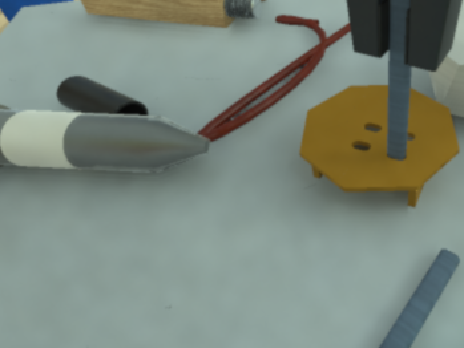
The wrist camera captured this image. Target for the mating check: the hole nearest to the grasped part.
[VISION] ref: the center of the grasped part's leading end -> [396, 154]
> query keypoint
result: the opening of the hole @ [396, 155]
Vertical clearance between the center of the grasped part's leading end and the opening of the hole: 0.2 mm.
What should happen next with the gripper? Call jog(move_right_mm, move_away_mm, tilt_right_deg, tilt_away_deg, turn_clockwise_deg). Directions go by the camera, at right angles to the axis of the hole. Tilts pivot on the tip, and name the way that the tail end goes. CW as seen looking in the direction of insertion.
jog(0.0, 0.0, -1, 0, 0)

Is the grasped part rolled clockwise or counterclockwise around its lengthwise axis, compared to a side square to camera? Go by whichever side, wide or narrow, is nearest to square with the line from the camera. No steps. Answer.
clockwise

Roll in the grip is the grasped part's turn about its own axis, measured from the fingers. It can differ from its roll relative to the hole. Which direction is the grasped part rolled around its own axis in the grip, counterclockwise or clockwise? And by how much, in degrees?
counterclockwise, 5°

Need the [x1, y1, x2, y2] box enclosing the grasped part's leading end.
[388, 150, 404, 159]

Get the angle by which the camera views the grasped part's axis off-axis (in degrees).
44°

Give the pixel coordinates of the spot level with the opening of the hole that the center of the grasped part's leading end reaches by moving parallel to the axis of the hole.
[396, 155]
